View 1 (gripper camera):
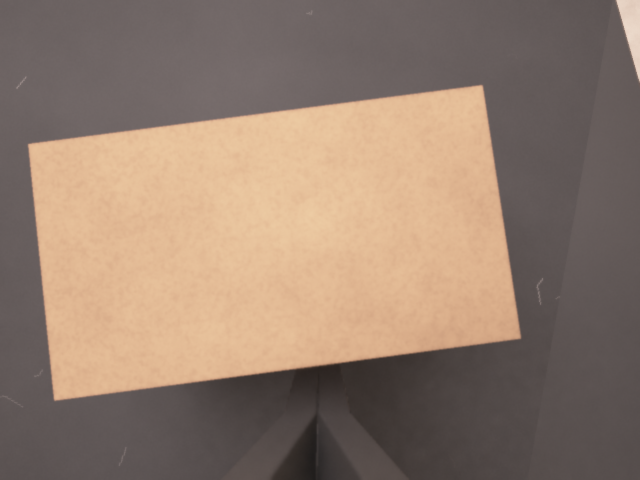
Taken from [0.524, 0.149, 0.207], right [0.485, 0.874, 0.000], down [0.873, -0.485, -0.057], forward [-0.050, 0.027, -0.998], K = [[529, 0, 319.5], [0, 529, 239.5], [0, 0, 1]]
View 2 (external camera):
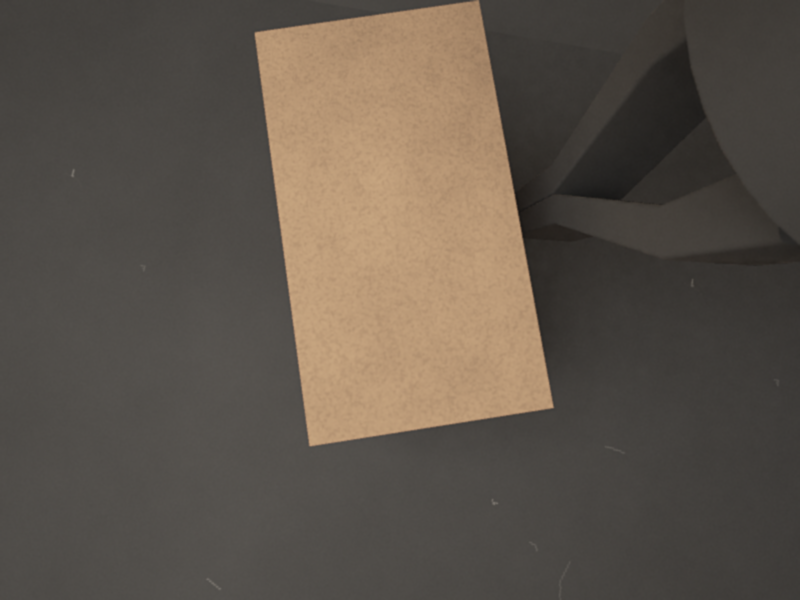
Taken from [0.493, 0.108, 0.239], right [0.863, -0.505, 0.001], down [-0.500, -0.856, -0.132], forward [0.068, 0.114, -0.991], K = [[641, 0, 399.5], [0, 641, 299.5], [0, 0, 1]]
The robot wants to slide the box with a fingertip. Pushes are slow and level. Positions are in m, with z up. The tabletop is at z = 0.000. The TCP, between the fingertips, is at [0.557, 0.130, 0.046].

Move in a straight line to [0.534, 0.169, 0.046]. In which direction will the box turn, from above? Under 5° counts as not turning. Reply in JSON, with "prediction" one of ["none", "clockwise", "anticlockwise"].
{"prediction": "anticlockwise"}

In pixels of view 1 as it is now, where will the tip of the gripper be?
[392, 266]

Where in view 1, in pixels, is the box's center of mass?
[285, 248]
